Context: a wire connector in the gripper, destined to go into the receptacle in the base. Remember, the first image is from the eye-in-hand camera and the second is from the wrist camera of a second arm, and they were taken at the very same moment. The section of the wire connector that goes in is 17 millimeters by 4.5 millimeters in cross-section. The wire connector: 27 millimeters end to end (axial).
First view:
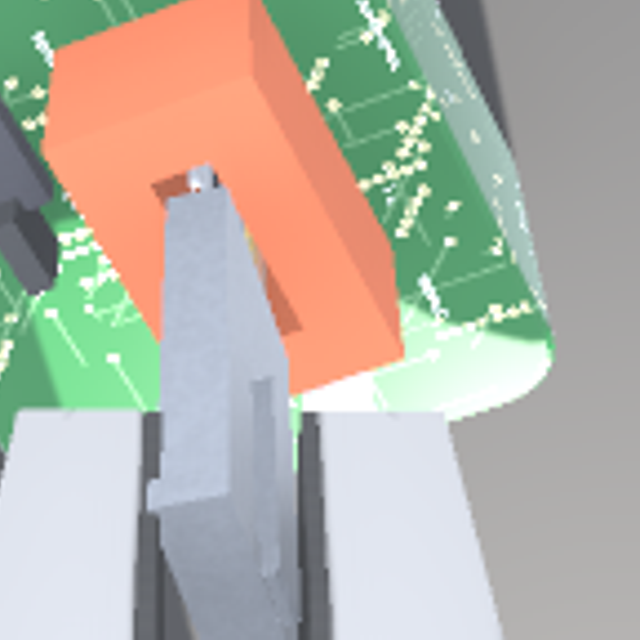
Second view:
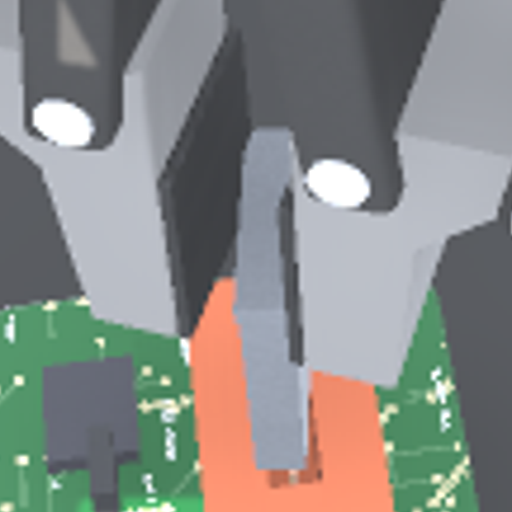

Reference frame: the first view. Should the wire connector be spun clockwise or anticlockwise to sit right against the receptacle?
anticlockwise

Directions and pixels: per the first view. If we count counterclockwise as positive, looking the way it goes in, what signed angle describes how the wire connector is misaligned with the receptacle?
-8.5°

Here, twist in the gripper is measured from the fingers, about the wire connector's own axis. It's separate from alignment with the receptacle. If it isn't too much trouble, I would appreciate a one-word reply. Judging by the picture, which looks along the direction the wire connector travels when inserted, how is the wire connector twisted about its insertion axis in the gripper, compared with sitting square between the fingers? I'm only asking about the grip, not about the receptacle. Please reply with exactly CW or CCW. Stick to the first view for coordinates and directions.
CCW

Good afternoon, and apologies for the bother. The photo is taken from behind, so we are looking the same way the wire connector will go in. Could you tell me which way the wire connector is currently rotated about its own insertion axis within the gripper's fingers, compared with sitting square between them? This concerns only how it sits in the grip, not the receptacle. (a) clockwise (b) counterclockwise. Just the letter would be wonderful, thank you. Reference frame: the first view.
b

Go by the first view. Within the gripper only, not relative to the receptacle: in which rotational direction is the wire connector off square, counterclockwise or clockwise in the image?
Counterclockwise
